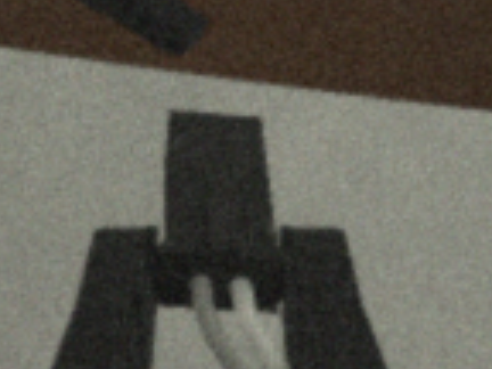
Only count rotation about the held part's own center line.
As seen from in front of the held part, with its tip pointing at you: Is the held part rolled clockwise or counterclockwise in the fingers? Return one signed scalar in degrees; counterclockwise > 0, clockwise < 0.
6
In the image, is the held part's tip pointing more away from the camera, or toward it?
Away
